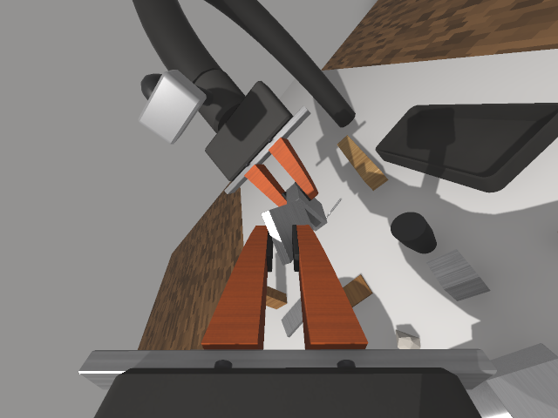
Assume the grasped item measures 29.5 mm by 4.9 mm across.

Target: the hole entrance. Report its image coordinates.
(307, 215)
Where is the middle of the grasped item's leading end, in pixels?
(304, 215)
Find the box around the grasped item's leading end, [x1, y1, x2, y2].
[296, 199, 314, 231]
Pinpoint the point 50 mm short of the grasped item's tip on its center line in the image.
(290, 226)
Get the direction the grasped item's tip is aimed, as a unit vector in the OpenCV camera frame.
[0.31, -0.12, 0.94]
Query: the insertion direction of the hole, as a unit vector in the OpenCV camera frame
[0.01, -0.55, 0.83]
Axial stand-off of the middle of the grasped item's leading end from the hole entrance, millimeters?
7.9 mm
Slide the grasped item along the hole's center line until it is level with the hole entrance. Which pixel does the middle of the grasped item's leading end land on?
(304, 210)
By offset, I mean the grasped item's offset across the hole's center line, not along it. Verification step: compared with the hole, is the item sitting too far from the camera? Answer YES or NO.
NO
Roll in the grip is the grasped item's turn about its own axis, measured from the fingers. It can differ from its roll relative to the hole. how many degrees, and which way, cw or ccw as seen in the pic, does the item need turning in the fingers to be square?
23° cw
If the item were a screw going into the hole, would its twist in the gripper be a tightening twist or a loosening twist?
It would be a loosening twist of 23 degrees.
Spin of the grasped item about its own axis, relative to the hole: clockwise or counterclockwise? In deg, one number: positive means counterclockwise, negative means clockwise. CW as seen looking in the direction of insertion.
-18
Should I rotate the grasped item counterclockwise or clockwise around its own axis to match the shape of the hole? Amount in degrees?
counterclockwise, 18°
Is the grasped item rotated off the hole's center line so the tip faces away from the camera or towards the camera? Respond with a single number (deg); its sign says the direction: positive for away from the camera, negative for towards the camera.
30
